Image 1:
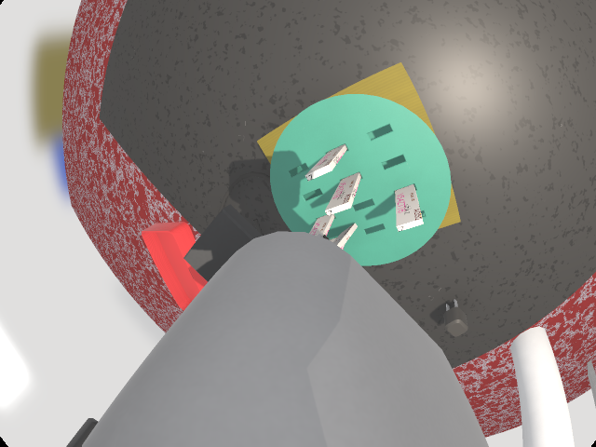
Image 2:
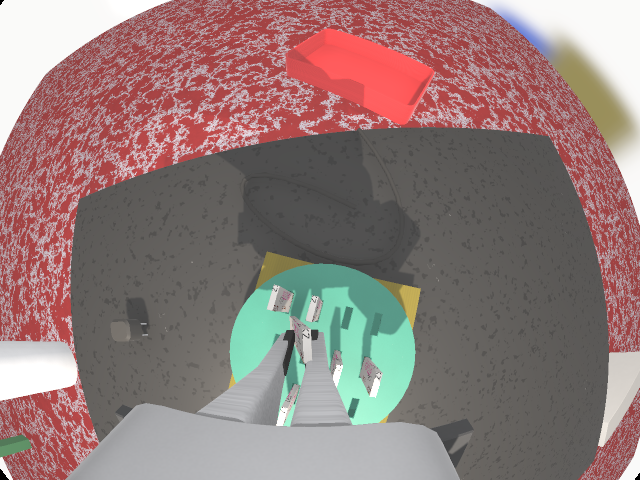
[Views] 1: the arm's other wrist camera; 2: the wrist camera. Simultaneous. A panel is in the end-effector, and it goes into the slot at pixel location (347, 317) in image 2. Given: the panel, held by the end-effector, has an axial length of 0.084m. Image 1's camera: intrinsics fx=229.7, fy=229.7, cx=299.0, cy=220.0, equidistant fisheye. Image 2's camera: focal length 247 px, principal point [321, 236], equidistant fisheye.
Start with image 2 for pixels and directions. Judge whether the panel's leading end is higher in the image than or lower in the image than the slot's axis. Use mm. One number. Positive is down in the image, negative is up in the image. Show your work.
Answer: Tip at [292, 325], slot at [347, 317]
Gap along the axis ≈ 3.9 mm
Pushed straight in, it lands at [293, 325]
Its miss has a component of 8.2 px down in the image
Scale that way ≈ 1.27 px/mm
Offset = 8.2 / 1.27 = 6.5 mm
=> 6.5

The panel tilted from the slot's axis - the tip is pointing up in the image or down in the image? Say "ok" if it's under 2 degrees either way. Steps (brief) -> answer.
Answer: Tip at [292, 325]
50 mm back along its center line: [299, 335]
If it were straight, that would be at [278, 329]
The difference has a component of 5.4 px down in the image
At about 1.73 px/mm, that's 5.4 / 1.73 = 3.1 mm
Its rear end leans asin(3.1 / 50) = 4° that way, so its tip points up in the image
=> up

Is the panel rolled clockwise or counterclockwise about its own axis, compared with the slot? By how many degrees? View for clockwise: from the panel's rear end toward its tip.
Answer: 17 degrees counterclockwise

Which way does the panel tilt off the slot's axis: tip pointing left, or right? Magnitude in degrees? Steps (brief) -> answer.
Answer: Tip at [292, 325]
50 mm back along its center line: [299, 335]
If it were straight, that would be at [278, 329]
The difference has a component of 20.4 px right
At about 1.75 px/mm, that's 20.4 / 1.75 = 11.7 mm
Its rear end leans asin(11.7 / 50) = 14° that way, so its tip points left
=> 14 degrees left

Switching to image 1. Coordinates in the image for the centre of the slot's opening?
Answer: [312, 195]

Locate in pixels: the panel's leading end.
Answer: [349, 229]

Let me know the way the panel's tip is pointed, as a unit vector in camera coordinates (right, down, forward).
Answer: [0.45, -0.28, 0.85]

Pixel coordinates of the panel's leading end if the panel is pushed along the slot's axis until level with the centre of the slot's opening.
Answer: [350, 227]
